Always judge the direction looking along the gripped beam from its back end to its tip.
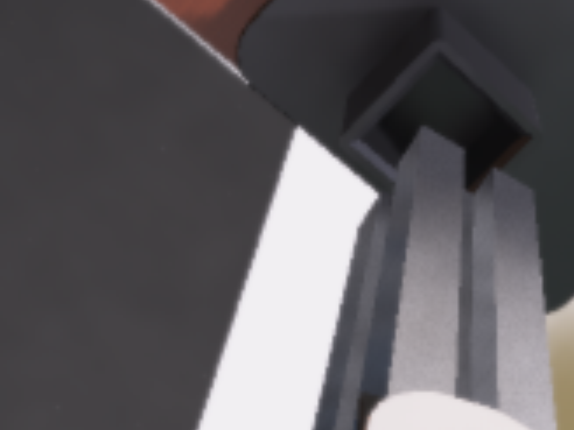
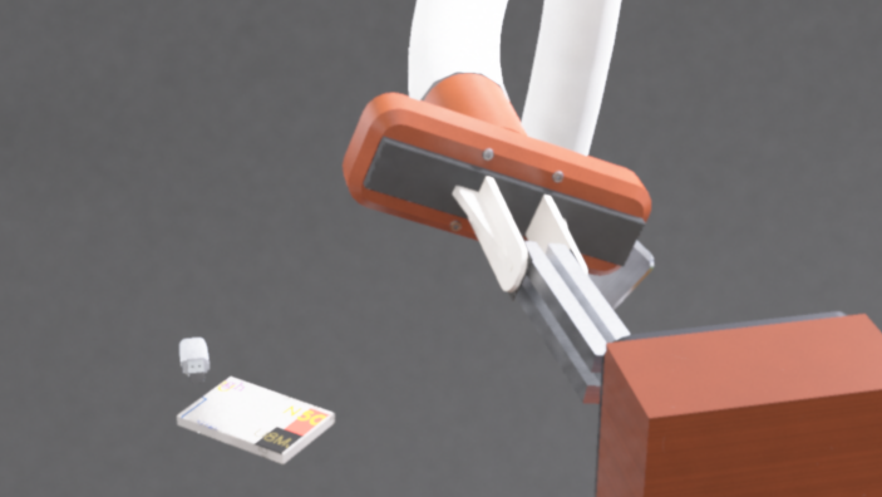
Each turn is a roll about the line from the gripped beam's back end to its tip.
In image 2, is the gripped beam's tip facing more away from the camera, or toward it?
toward
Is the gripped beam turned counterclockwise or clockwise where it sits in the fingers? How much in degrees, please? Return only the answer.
11° clockwise
